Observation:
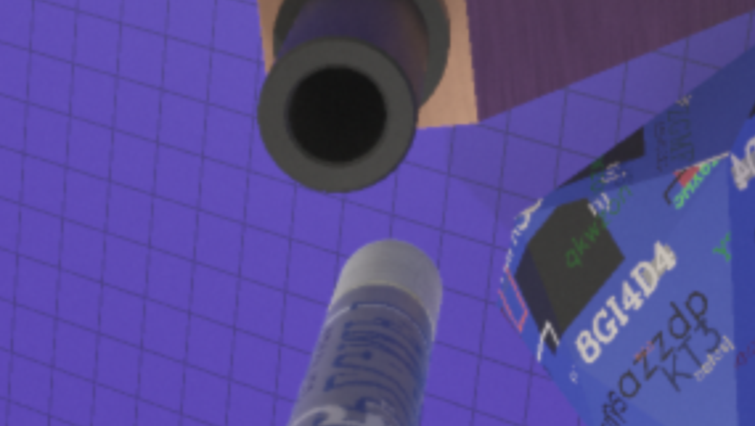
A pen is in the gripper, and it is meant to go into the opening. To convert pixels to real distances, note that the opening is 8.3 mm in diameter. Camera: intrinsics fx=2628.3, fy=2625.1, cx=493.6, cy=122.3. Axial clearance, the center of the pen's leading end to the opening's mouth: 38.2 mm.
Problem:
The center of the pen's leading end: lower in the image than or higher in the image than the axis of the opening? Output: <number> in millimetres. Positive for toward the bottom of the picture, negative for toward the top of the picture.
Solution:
5.4
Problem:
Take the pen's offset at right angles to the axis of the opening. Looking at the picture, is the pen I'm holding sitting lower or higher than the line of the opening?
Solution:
lower
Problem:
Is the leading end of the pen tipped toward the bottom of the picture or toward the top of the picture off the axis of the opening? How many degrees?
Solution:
down, 1°
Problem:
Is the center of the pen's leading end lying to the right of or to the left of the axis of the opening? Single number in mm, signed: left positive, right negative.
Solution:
-6.0
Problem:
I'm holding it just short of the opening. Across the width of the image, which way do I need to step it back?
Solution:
To the left.
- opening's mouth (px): (337, 115)
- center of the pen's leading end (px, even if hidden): (391, 287)
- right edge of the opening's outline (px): (386, 115)
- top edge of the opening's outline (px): (336, 67)
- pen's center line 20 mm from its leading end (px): (371, 359)
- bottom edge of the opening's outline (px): (337, 163)
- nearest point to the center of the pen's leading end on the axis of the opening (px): (305, 213)
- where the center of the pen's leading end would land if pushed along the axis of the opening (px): (408, 177)
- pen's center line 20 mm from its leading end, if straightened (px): (379, 364)
